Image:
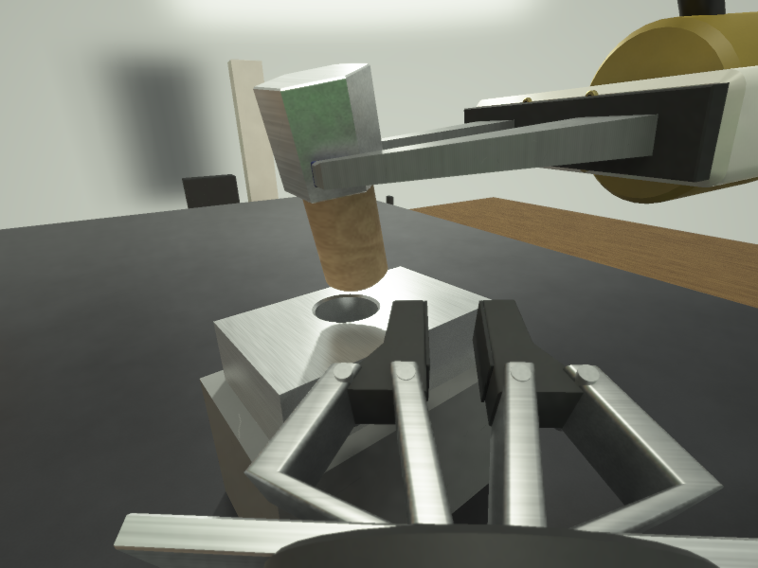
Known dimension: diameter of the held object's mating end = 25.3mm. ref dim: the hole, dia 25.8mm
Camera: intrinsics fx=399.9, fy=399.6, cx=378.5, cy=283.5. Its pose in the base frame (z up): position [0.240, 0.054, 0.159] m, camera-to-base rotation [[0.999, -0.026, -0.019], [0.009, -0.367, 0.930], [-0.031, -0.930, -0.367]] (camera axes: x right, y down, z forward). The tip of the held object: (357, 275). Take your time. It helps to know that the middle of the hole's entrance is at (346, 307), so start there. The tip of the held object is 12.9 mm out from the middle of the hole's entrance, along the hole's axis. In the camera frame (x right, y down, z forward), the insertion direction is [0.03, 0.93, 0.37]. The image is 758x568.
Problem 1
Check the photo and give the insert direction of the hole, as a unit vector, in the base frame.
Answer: [0.00, 0.00, -1.00]

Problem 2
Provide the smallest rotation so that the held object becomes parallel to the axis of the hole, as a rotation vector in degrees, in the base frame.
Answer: [-14, 7, 0]

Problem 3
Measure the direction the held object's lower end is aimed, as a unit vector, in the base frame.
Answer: [0.12, 0.24, -0.96]

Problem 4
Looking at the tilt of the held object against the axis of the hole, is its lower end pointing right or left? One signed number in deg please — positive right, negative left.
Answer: 8

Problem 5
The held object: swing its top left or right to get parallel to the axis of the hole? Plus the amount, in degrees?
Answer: 8 deg right

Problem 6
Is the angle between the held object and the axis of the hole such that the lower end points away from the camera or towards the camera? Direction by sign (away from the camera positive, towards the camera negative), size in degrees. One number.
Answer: 13

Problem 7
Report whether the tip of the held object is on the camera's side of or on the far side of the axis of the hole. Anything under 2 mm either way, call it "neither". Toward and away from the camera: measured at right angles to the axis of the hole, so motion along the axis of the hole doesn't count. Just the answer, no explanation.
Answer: neither

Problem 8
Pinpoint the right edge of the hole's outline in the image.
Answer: (377, 305)

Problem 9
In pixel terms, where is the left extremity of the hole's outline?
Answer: (314, 309)

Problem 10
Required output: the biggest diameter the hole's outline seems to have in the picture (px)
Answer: 63

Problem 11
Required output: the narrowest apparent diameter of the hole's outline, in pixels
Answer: 26

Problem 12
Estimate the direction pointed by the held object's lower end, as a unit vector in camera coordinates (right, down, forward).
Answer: [0.16, 0.80, 0.58]

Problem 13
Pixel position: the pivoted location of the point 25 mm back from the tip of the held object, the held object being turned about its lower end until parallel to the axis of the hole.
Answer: (354, 213)

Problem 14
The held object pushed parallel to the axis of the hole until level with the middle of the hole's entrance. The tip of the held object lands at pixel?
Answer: (359, 305)
